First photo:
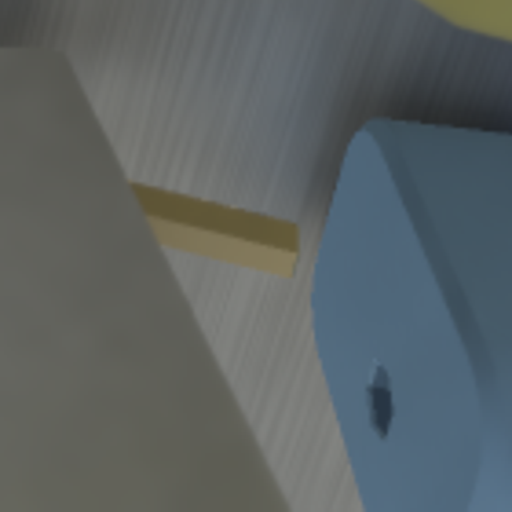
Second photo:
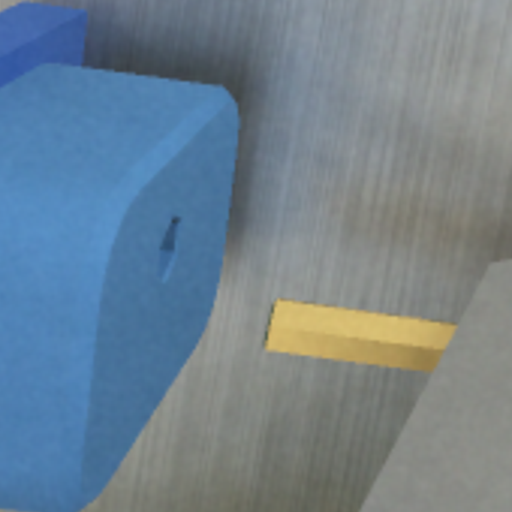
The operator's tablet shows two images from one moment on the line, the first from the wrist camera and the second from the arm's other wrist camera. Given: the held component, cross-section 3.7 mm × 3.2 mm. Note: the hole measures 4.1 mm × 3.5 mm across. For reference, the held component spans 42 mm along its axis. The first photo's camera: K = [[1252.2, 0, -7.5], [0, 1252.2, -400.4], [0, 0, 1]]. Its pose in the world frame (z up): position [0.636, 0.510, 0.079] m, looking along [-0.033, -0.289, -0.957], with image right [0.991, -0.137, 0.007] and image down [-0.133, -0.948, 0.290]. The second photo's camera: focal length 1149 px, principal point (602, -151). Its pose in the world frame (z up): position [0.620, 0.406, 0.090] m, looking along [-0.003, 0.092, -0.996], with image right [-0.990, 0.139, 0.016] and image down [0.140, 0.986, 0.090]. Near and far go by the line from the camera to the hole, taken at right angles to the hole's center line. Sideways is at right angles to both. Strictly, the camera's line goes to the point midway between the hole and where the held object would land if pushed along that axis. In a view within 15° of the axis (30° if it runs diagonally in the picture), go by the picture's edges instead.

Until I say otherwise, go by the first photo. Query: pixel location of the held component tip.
(293, 250)
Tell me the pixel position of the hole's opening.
(379, 398)
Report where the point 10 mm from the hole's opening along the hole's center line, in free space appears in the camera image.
(226, 381)
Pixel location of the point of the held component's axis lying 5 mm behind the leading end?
(219, 231)
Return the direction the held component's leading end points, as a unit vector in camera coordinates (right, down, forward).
[0.97, 0.23, -0.03]
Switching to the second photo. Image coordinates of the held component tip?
(268, 323)
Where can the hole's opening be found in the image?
(169, 249)
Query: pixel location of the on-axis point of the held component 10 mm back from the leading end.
(410, 342)
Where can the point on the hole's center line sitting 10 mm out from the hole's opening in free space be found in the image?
(322, 270)
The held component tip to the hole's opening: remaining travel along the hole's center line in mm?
6 mm
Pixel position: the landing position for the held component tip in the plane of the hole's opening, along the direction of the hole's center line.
(182, 311)
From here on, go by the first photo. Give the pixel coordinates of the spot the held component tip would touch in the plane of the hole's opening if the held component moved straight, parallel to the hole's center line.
(382, 260)
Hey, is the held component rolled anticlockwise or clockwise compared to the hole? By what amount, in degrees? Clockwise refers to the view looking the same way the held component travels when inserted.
Anticlockwise, 6 degrees
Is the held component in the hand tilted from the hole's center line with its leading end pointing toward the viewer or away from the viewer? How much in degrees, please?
Toward, 2 degrees
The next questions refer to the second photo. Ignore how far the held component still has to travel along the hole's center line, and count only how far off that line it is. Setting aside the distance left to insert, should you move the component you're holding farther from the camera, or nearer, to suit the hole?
Nearer
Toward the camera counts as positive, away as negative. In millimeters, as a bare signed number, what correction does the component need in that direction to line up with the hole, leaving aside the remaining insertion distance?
7
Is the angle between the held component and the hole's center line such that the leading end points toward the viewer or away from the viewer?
Toward
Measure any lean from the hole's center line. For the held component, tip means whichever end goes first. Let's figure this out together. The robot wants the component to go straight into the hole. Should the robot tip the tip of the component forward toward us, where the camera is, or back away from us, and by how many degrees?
Back away from us, 7 degrees.
